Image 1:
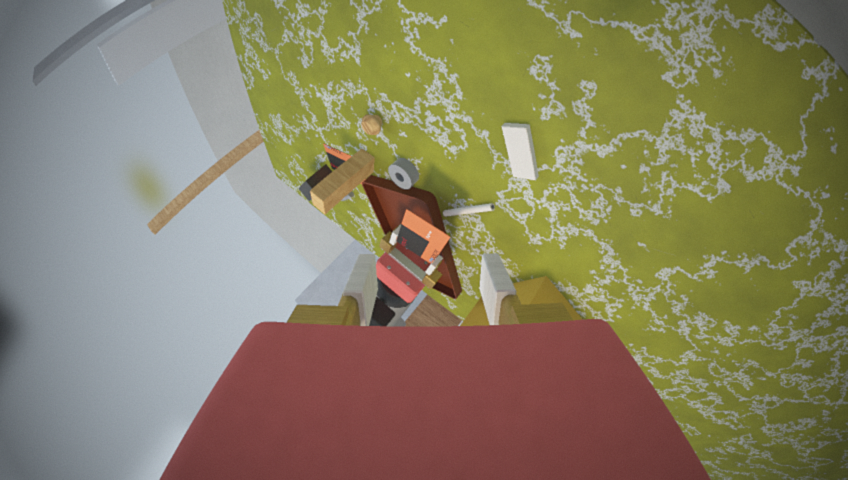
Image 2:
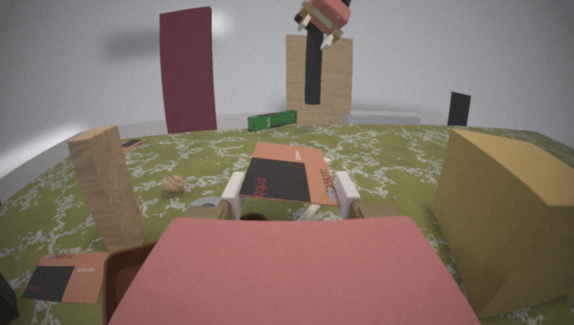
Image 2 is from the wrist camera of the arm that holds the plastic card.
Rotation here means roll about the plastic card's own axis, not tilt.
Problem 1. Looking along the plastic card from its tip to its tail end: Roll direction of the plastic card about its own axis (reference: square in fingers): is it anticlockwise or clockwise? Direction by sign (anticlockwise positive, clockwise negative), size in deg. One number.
7.4
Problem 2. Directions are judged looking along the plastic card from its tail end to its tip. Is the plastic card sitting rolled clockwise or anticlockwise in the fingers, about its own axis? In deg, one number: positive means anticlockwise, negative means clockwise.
-7.4
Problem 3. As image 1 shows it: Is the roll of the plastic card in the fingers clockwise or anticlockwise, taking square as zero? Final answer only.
anticlockwise
